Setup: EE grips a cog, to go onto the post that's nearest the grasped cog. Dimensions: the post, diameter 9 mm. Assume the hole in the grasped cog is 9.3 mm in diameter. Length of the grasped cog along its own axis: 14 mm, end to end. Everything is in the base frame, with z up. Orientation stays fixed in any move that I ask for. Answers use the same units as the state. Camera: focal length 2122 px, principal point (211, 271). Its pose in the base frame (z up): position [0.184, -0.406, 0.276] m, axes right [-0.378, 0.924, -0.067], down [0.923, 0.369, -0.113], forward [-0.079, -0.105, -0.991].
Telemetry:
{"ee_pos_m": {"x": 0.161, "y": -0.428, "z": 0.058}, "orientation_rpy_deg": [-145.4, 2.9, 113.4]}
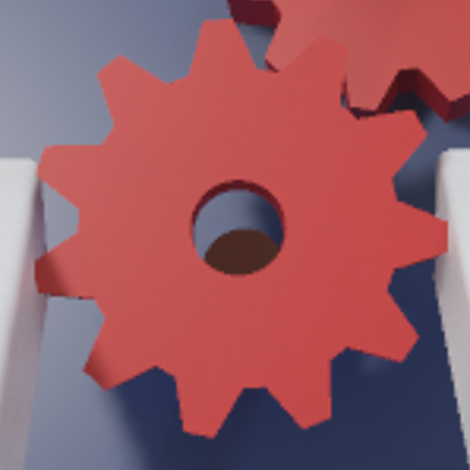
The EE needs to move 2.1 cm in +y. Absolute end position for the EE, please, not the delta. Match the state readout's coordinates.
{"x": 0.161, "y": -0.407, "z": 0.058}
